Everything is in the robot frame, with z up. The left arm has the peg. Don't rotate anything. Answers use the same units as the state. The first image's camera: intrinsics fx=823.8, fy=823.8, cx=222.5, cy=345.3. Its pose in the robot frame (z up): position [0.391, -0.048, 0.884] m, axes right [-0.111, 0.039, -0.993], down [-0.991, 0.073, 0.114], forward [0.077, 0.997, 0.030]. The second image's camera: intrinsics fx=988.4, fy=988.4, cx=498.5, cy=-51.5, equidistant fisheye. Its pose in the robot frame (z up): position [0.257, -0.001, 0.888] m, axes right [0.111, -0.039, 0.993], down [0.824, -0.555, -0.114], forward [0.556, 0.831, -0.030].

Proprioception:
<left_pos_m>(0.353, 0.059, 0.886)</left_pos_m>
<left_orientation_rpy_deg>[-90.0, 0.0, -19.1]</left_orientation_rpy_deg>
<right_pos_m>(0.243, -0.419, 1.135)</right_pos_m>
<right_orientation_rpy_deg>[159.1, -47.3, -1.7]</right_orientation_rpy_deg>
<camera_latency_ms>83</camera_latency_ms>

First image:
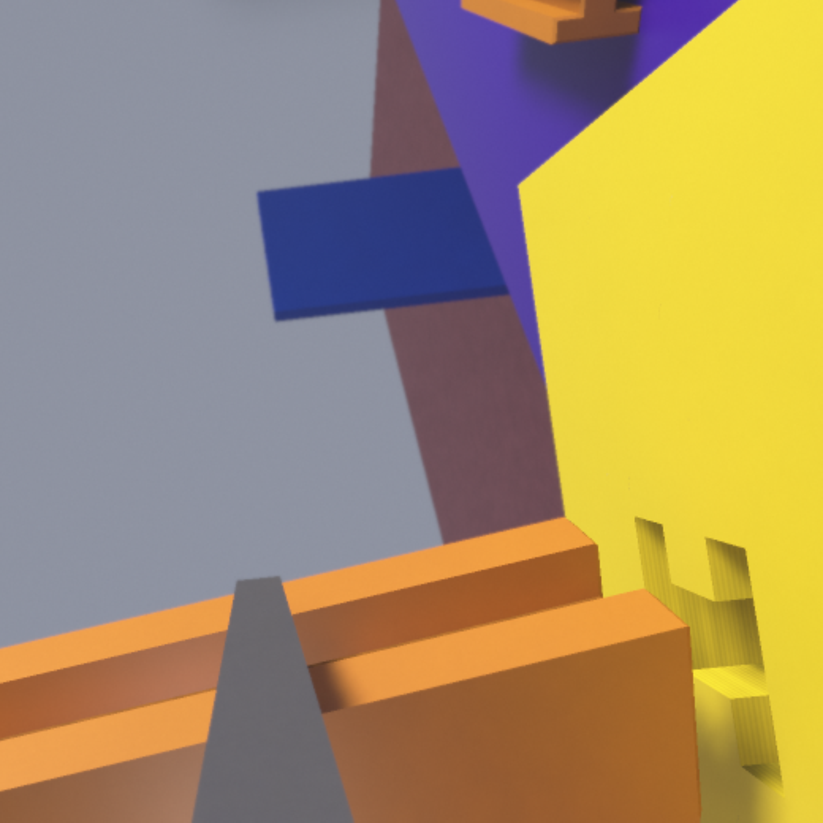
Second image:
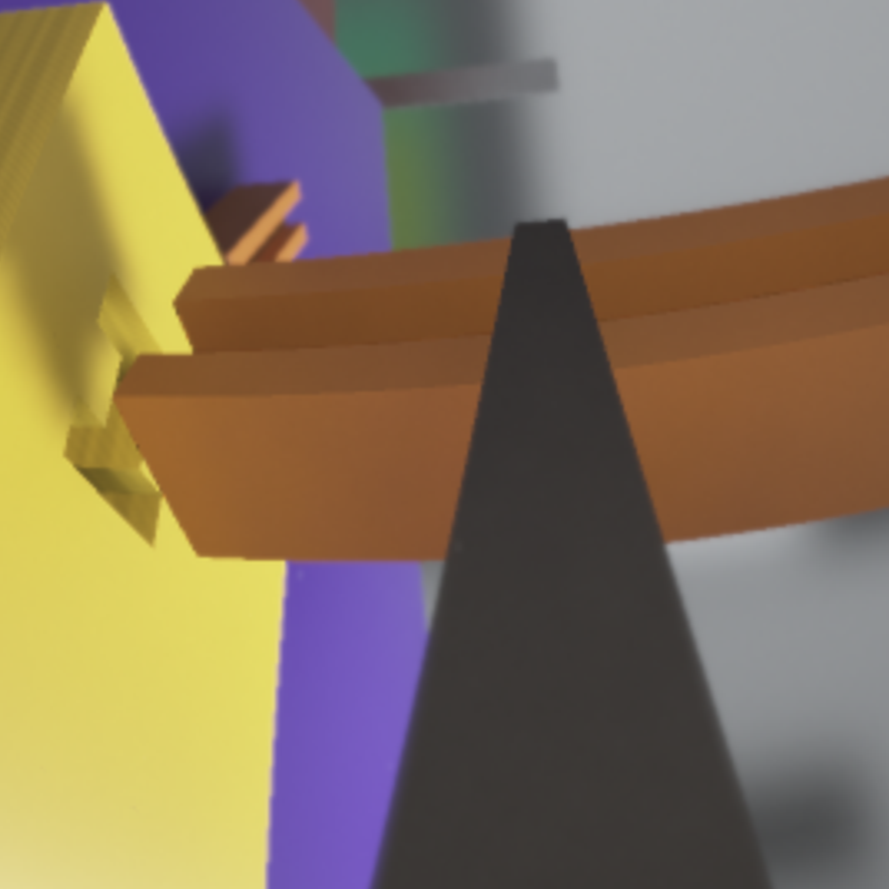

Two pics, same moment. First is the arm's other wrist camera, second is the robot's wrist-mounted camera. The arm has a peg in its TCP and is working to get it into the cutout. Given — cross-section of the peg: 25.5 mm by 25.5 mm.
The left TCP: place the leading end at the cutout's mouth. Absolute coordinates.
(0.354, 0.059, 0.878)

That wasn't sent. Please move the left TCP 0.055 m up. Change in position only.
(0.000, 0.000, 0.055)

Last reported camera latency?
83 ms
